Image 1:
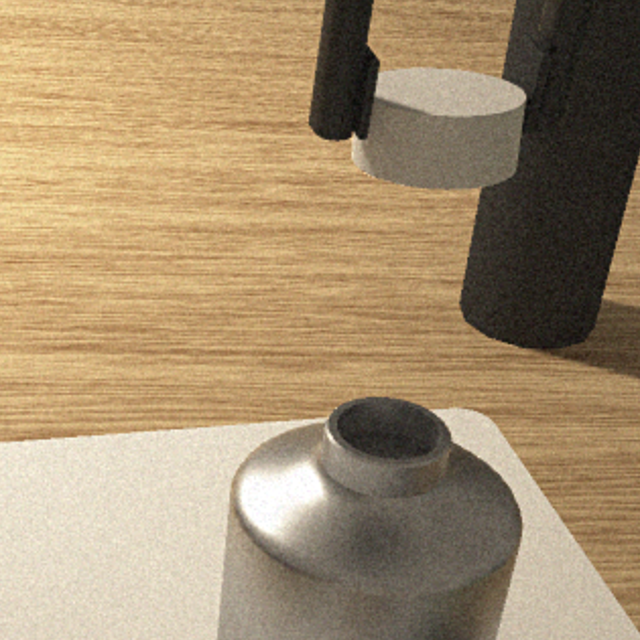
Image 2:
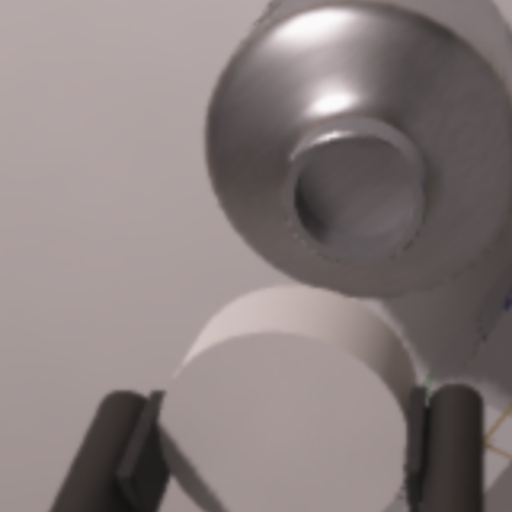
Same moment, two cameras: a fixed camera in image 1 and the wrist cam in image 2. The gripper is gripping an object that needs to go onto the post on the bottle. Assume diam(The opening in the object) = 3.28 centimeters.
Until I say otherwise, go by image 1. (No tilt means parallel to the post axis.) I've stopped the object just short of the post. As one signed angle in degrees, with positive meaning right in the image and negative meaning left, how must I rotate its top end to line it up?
3.5°
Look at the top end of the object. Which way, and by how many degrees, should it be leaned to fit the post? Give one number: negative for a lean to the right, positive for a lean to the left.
-3.5°
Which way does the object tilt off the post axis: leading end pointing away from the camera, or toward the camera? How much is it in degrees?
4.4° toward
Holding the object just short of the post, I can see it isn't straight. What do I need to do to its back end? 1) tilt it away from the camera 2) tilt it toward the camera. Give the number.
2
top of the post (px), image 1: [388, 429]
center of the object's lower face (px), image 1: [433, 162]
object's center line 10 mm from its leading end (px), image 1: [438, 116]
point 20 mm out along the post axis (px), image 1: [400, 359]
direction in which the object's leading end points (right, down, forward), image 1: [-0.03, 0.83, 0.56]
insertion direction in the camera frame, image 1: [-0.08, 0.77, 0.63]
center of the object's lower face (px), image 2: [304, 389]
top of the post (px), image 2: [354, 202]
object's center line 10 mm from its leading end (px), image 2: [291, 423]
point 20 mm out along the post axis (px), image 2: [342, 245]
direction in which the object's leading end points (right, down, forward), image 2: [0.03, -0.44, 0.90]
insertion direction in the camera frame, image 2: [0.00, -0.52, 0.85]
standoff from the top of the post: 6.90 cm
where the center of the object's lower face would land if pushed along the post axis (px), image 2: [354, 201]
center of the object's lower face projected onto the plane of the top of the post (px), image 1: [388, 429]
